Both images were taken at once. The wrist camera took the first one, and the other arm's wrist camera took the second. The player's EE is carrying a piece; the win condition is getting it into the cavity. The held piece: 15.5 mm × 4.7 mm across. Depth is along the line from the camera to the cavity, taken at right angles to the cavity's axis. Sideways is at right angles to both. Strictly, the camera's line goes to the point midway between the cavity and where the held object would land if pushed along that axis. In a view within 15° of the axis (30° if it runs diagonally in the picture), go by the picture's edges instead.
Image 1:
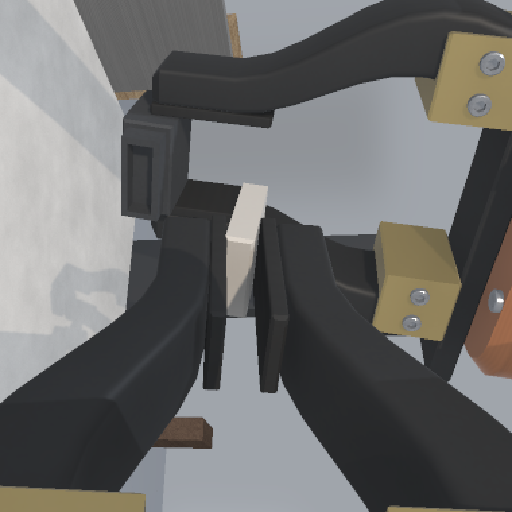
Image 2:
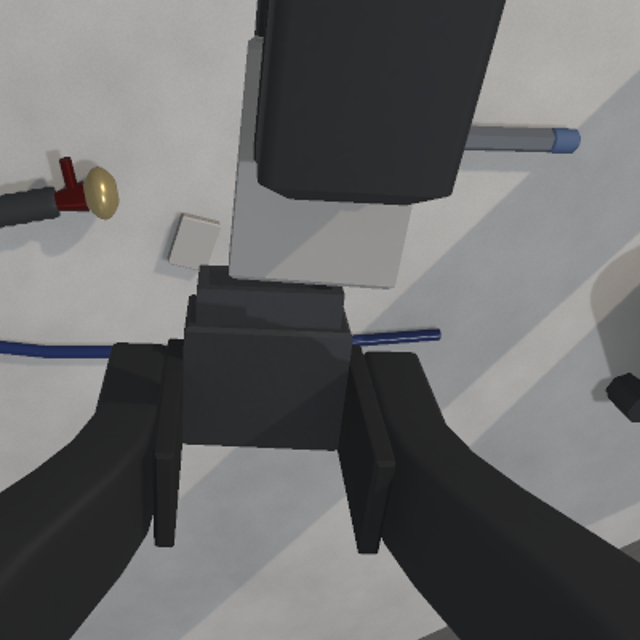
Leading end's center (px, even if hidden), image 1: (251, 219)
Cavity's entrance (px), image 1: (139, 180)
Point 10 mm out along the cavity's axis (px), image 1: (124, 203)
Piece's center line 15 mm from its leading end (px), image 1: (240, 261)
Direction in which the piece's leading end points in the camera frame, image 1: [0.18, -0.49, 0.85]
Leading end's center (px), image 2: (308, 276)
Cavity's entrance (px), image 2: (269, 279)
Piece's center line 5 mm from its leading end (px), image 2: (316, 226)
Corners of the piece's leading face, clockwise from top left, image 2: (233, 263), (380, 274), (387, 289), (233, 278)
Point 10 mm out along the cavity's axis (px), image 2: (274, 206)
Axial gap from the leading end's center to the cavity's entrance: 11.3 mm
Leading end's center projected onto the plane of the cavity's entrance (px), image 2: (298, 377)
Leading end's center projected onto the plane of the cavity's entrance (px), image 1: (259, 191)
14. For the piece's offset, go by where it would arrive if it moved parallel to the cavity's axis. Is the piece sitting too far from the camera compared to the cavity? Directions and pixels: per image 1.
No
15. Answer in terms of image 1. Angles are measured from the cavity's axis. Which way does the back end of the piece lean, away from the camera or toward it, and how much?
Toward the camera, 2 degrees.
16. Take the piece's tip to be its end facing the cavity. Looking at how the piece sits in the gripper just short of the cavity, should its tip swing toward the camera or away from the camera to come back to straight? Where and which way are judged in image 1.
Its tip should swing 2° toward the camera.
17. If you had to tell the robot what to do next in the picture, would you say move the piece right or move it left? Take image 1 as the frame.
I'd say move it left.
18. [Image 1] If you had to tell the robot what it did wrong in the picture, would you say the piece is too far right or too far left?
I'd say it's too far right.
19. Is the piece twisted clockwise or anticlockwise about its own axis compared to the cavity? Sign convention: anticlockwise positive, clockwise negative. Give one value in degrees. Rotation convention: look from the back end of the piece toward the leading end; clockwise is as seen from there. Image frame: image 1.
1
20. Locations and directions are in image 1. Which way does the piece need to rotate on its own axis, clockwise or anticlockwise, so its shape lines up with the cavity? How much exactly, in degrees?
Clockwise, 1 degree
